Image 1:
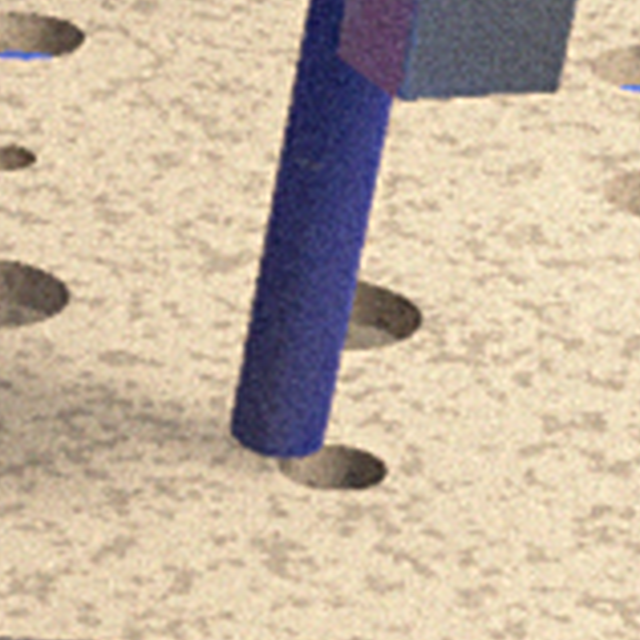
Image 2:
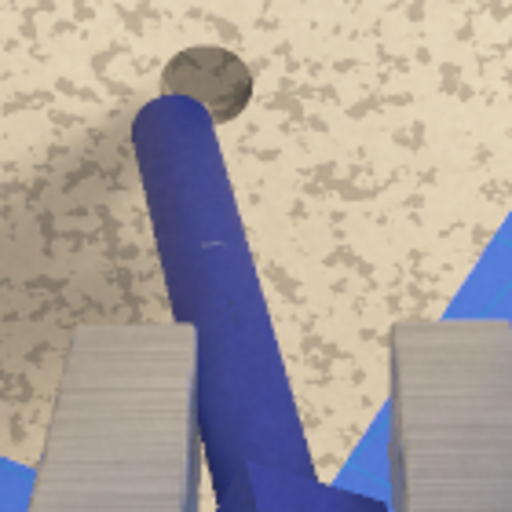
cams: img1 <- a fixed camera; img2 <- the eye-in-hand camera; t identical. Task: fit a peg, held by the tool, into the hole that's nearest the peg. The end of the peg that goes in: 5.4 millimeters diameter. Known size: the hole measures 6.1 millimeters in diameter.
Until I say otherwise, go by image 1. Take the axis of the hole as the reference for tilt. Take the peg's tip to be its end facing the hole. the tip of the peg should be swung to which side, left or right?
right
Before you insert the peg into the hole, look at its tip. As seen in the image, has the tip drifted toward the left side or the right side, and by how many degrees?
The left side, 5 degrees
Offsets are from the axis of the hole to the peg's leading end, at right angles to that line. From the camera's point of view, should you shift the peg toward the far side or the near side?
The near side
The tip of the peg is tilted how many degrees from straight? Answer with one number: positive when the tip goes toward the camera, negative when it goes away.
-8°
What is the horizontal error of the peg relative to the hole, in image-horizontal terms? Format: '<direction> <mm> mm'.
left 3.2 mm
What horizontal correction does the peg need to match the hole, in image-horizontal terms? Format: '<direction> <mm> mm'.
right 3.2 mm
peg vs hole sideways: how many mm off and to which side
3.2 mm, left
